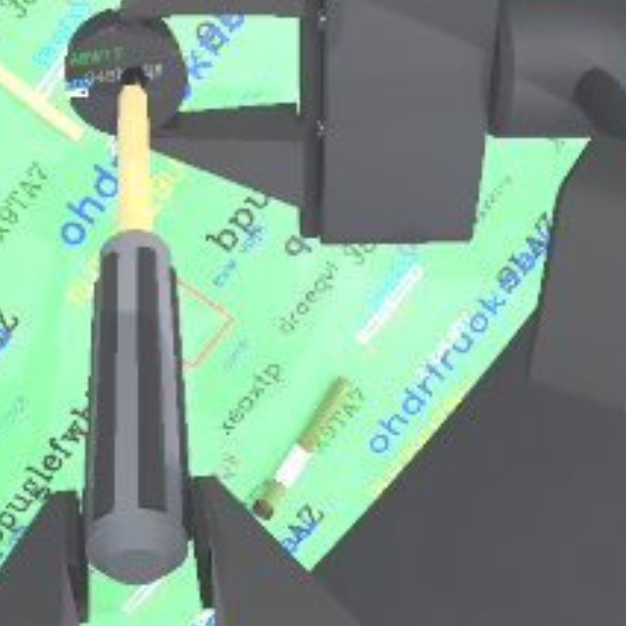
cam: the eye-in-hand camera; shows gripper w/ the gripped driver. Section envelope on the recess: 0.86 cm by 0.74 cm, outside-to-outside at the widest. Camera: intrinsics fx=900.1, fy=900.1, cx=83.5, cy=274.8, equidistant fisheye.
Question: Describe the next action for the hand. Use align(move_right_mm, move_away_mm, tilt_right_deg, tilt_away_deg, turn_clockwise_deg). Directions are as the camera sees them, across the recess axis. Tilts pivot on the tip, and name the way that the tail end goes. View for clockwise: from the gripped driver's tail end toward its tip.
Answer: align(1.2, -2.7, 4, 0, 0)
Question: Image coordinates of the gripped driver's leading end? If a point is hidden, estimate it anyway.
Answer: (132, 95)
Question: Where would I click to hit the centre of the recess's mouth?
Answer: (133, 78)
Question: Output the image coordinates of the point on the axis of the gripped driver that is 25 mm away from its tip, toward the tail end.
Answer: (133, 135)
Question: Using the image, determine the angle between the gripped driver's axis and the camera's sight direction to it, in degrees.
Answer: 25
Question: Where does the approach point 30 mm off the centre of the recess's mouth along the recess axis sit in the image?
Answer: (142, 124)
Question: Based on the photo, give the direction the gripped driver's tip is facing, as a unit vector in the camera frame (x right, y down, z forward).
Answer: [0.04, -0.59, 0.81]
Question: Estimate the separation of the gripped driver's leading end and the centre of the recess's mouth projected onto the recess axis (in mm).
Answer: 5.1
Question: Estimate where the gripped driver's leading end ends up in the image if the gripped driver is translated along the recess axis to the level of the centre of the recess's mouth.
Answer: (131, 88)
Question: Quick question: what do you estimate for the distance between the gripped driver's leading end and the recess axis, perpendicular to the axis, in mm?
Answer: 3.0
